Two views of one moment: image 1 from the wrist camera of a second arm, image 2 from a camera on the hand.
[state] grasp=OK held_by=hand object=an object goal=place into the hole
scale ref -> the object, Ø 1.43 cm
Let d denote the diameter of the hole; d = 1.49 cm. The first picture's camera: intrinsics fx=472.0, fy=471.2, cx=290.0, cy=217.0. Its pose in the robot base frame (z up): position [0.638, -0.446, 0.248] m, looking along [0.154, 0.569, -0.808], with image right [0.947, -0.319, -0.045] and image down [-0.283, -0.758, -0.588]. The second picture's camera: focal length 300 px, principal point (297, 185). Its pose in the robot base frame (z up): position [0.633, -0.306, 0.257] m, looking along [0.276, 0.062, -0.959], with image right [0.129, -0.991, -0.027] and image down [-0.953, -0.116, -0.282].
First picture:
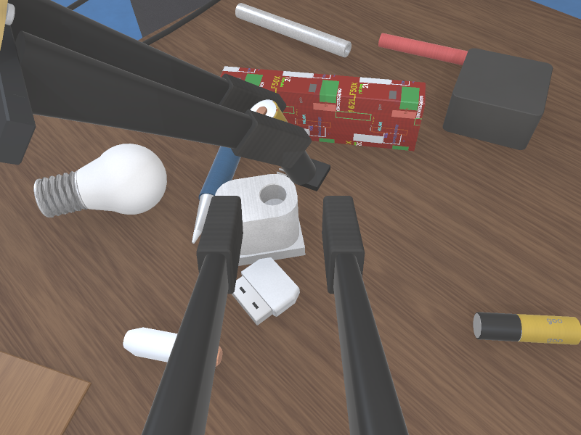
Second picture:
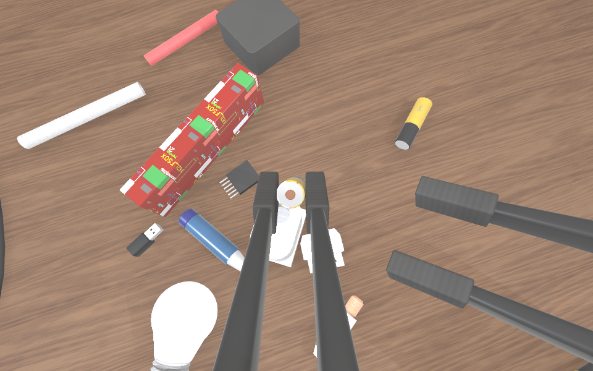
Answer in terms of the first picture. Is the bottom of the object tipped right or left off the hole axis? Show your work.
Bottom at (302, 173)
50 mm back along its center line: (262, 112)
If it were straight, that would be at (300, 95)
The difference has a component of 39.2 px left
At about 2.35 px/mm, that's 39.2 / 2.35 = 16.7 mm
Its top leans asin(16.7 / 50) = 20° that way, so its bottom points right
So: right

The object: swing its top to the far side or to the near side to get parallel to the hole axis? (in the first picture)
far side

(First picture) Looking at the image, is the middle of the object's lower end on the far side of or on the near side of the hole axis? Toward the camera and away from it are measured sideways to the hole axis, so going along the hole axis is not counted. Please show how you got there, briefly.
The first picture: bottom at (302, 173), hole at (273, 194)
The second picture: bottom at (296, 186), hole at (279, 212)
Let g be the gap along the axis, d the offset away from the first picture's camera, and s the offset to the right in the first picture
s ≈ 16.8 mm
In the first picture it looks 9.0 mm out along the axis: 0.63 g + 0.77 d - 0.04 s = 9.0
In the second picture it looks 17.0 mm across the axis (right is positive): -0.69 d + 0.72 s = 17.0
Solving: g = 24.0 mm, d = -7.1 mm
So: near side

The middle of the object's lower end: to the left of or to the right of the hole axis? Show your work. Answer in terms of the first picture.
Bottom at (302, 173), hole at (273, 194)
Gap along the axis ≈ 23.9 mm
Pushed straight in, it lands at (303, 201)
Its miss has a component of 30.2 px right
Scale that way ≈ 1.8 px/mm
Offset = 30.2 / 1.8 = 16.8 mm
So: right
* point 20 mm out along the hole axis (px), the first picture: (270, 170)
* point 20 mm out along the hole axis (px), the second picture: (276, 207)
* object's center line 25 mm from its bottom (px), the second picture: (293, 190)
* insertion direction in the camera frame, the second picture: [0.03, 0.28, 0.96]
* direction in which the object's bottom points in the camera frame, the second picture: [0.05, -0.07, 1.00]
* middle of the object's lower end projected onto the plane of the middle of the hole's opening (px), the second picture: (297, 195)
